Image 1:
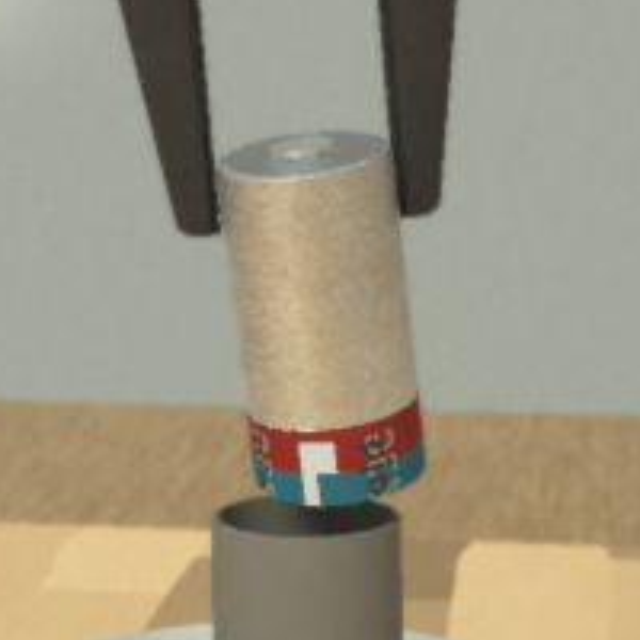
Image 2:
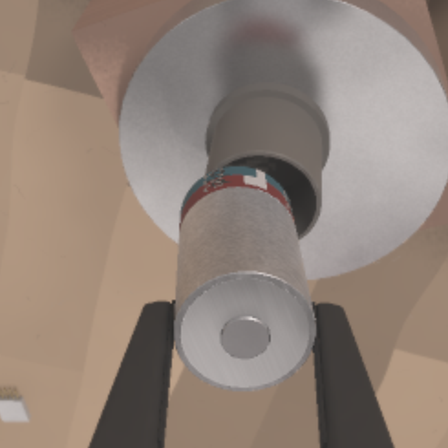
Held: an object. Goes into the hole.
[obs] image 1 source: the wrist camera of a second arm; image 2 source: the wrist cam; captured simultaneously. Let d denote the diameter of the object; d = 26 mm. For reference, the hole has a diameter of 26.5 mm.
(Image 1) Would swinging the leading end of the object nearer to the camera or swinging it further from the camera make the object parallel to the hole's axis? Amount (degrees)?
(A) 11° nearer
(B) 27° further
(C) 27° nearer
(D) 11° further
A

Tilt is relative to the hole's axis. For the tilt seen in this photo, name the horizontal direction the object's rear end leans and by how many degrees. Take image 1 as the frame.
Left, 6°

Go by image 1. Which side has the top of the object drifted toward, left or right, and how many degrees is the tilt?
Left, 6°

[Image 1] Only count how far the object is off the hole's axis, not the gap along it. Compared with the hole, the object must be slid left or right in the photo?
Left

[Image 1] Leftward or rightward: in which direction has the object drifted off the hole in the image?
Rightward
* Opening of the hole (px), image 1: (305, 514)
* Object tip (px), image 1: (340, 470)
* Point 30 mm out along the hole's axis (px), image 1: (302, 317)
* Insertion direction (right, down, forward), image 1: [0.02, 1.00, 0.06]
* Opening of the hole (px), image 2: (261, 203)
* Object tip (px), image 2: (236, 217)
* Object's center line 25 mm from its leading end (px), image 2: (240, 269)
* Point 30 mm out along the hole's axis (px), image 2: (252, 284)
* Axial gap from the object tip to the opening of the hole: 7 mm
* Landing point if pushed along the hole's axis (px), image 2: (238, 201)
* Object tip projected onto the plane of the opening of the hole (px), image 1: (341, 514)
